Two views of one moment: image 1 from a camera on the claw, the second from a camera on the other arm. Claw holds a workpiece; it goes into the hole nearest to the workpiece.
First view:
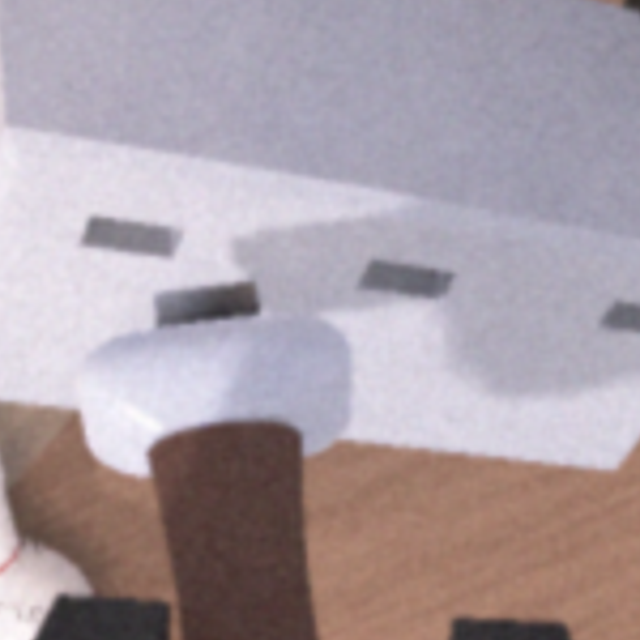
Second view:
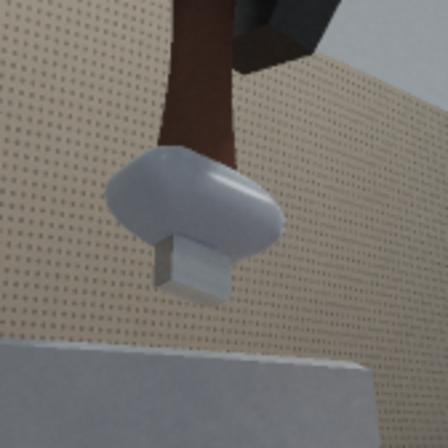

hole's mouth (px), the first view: [133, 239]
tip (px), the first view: [205, 301]
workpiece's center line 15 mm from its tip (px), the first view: [224, 445]
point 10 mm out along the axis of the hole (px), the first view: [148, 333]
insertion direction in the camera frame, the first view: [-0.19, -0.77, 0.60]
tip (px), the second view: [191, 294]
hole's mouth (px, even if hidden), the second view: [228, 379]
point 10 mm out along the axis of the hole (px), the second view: [222, 291]
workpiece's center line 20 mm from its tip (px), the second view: [199, 128]
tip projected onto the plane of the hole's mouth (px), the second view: [196, 368]
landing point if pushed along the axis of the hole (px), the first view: [191, 225]
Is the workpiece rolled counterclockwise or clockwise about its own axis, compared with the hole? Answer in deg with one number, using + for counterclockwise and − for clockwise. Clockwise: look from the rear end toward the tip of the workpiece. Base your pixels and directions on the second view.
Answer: 23
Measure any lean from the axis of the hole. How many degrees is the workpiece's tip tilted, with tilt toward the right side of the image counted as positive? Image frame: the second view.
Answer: -6°
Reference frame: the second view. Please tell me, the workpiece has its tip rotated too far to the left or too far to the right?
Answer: Too far to the left.
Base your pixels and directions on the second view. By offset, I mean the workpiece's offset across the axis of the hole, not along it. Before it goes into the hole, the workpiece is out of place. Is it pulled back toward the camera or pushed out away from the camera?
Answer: Pulled back
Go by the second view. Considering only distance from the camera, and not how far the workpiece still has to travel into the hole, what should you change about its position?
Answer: Move it farther from the camera
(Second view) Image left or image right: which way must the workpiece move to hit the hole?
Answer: Image right
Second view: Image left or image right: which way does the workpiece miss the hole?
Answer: Image left
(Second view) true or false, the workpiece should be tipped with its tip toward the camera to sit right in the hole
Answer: true
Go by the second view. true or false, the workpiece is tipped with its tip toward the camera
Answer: false
